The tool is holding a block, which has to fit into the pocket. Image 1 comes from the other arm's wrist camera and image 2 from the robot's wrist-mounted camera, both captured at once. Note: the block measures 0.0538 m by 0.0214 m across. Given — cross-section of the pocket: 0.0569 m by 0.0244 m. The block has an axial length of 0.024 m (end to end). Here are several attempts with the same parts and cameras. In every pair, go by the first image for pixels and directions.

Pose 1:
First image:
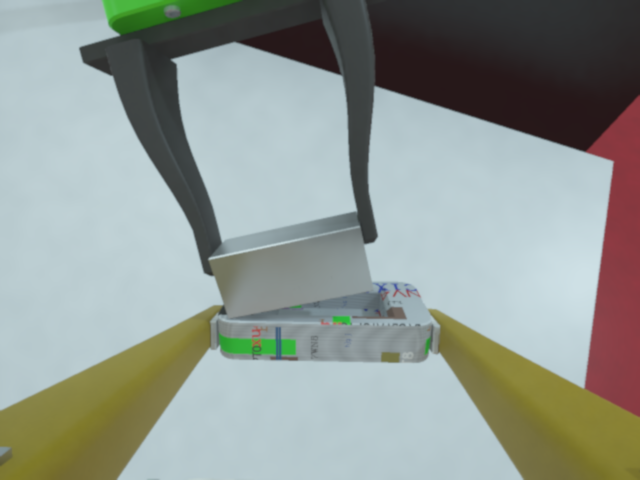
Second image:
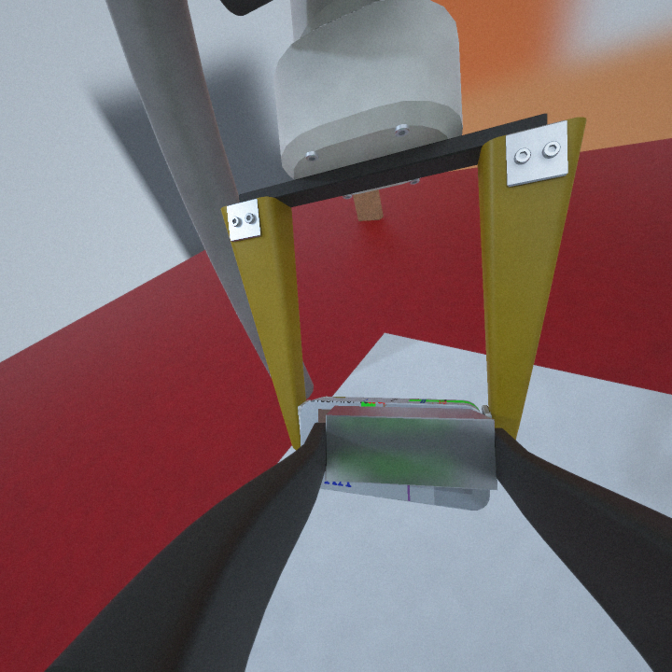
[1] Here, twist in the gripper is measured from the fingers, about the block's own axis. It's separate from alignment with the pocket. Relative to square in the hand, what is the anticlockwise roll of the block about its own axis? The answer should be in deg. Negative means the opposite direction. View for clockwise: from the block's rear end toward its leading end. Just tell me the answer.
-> 0

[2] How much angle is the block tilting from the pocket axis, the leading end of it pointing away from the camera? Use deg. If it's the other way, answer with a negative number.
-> 1

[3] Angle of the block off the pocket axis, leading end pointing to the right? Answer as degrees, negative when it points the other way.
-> 14

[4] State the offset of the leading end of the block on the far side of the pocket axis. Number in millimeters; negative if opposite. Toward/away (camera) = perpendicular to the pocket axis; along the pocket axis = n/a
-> -8.4
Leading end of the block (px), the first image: [302, 292]
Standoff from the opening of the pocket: 6.8 mm

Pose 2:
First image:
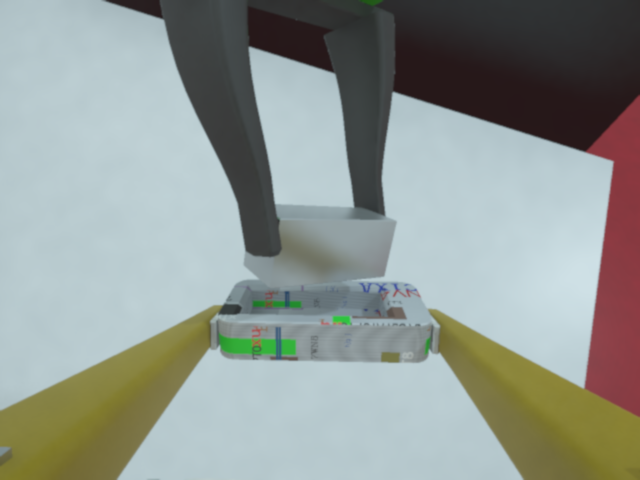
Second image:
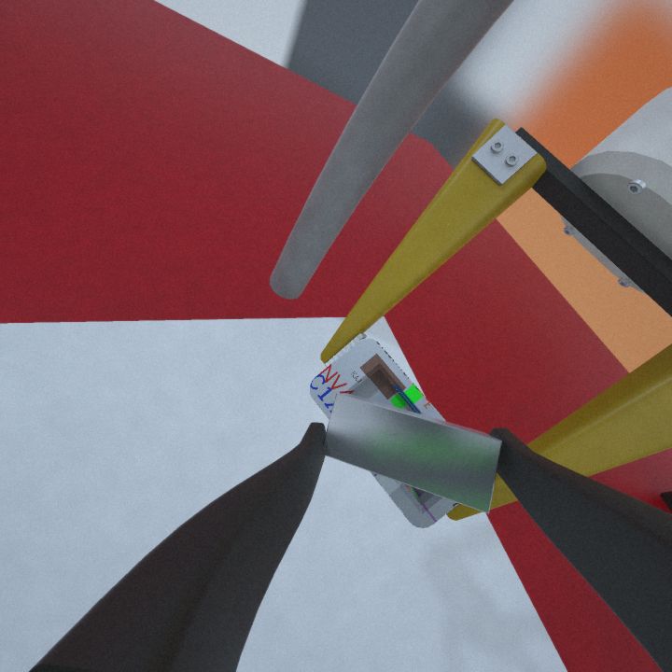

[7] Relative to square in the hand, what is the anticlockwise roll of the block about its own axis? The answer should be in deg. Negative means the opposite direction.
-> -14

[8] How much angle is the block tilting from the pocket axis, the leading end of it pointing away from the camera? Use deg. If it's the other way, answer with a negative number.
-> -1

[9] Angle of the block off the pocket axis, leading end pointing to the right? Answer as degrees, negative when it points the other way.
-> -9

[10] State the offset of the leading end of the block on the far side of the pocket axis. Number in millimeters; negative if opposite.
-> -2.6
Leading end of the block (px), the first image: [317, 272]
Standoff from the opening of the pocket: 12.9 mm

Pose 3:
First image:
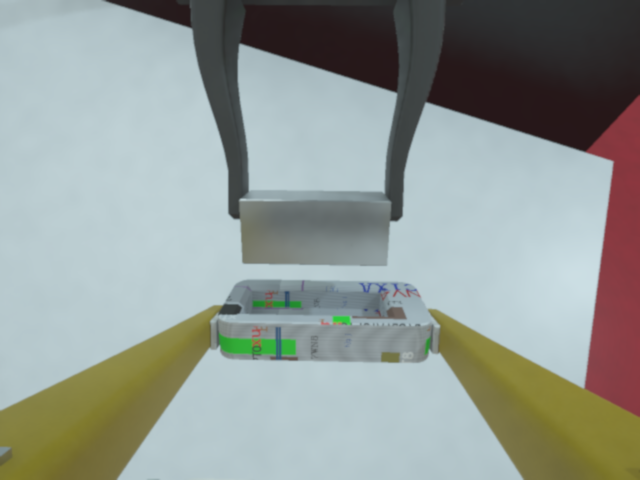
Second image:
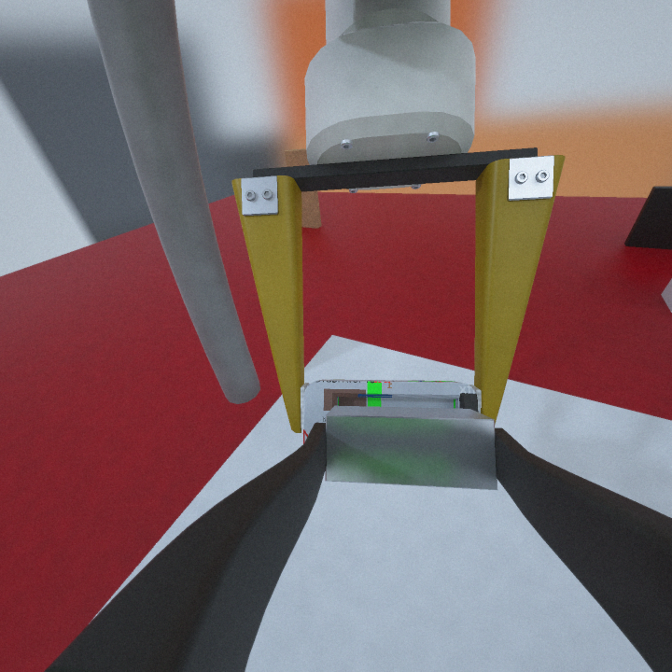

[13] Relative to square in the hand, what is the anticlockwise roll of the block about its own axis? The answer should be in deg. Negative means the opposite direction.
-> 0

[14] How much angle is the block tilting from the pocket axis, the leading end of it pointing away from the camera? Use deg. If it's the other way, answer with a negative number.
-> 0

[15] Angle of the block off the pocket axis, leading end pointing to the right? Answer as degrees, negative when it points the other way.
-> 0

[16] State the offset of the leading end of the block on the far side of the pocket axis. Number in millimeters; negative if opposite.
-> 0.0
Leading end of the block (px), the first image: [315, 255]
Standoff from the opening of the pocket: 18.7 mm

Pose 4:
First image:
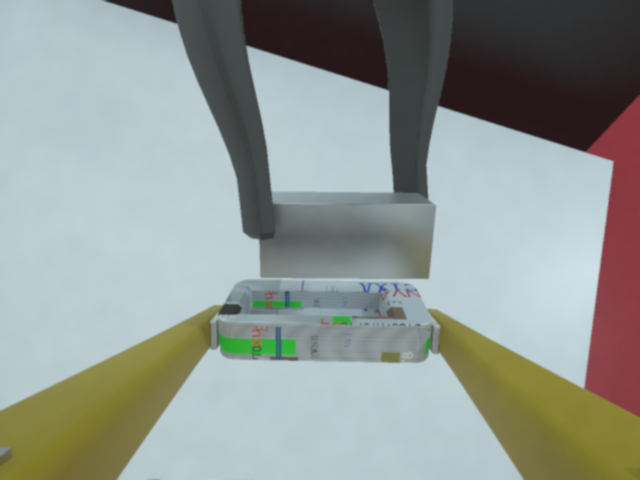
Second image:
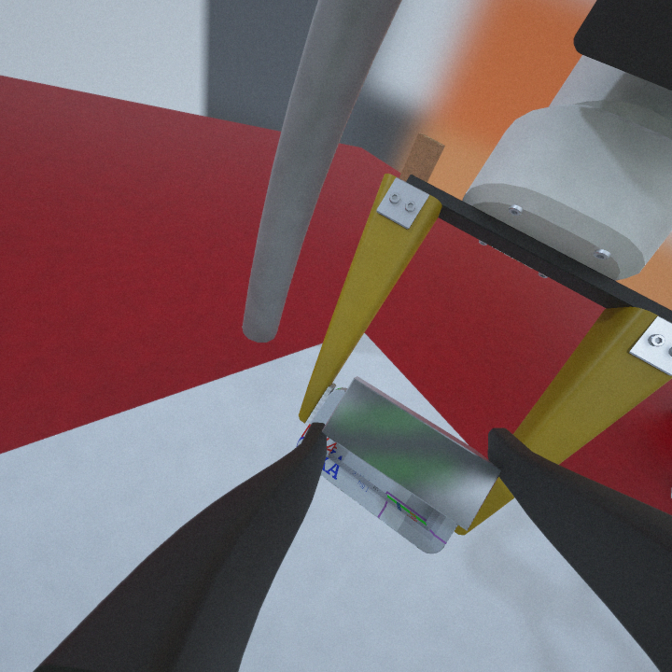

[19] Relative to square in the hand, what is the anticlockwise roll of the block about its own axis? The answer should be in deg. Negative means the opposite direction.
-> -31

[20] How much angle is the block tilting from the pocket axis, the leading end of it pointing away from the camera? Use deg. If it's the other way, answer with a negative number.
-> 0

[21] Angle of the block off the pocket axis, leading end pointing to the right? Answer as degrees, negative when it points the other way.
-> 0

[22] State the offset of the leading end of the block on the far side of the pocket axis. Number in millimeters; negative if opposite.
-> -20.3
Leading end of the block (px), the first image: [342, 267]
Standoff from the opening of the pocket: 21.8 mm

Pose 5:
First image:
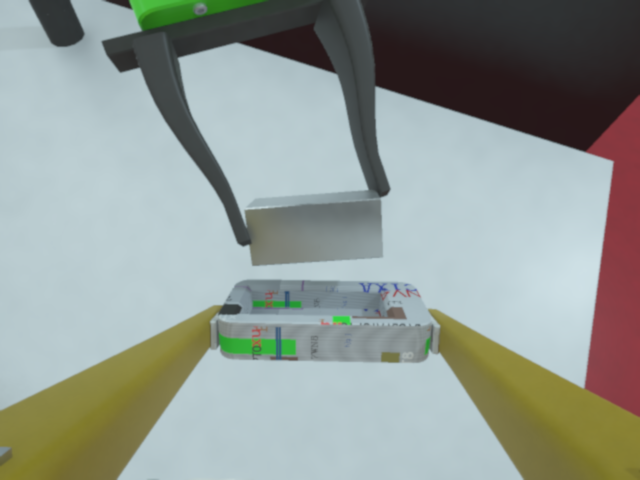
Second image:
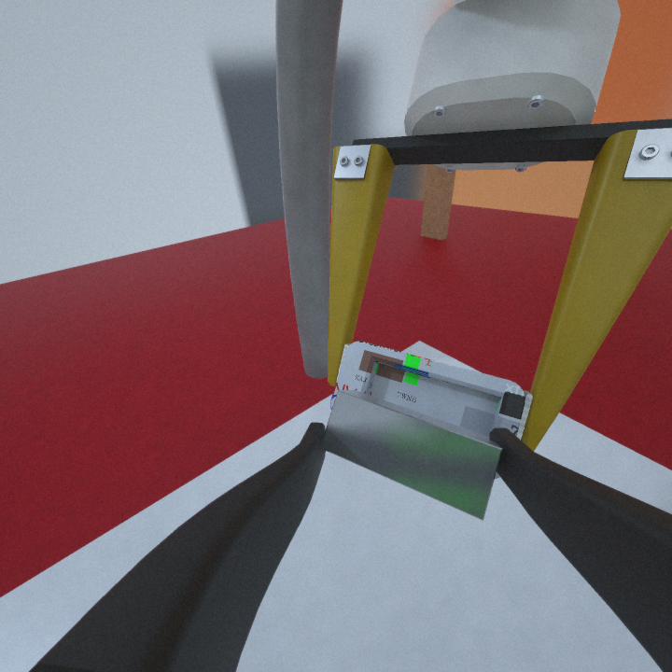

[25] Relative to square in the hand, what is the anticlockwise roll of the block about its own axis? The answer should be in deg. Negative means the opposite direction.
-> -18

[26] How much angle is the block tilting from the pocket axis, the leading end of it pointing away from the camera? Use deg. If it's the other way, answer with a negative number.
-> 0

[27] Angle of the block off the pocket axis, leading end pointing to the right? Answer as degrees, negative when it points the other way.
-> 5

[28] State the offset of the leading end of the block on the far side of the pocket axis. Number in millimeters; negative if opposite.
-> 13.9
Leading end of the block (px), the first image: [318, 253]
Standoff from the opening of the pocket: 15.0 mm

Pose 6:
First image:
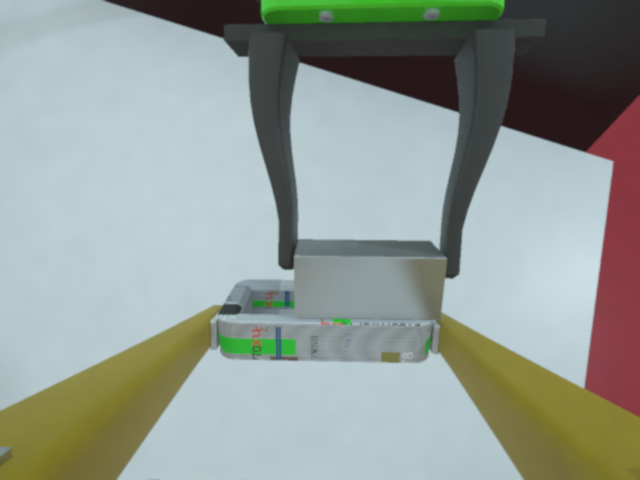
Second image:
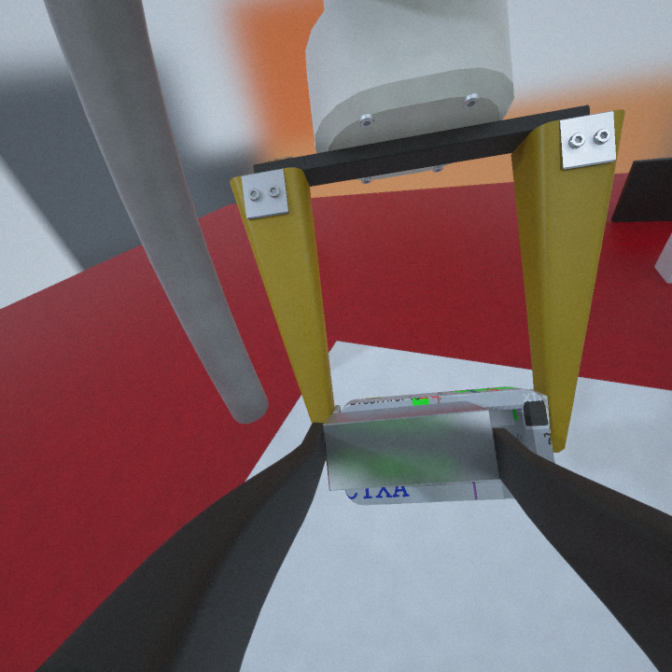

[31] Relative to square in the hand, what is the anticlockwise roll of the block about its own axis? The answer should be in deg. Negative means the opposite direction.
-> 7

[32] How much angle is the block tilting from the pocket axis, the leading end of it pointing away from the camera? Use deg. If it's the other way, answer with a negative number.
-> 0

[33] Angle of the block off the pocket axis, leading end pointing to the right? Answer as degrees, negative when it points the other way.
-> 0

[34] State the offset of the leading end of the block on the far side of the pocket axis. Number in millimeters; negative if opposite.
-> -5.5
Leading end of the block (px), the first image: [364, 306]
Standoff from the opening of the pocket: 0.2 mm
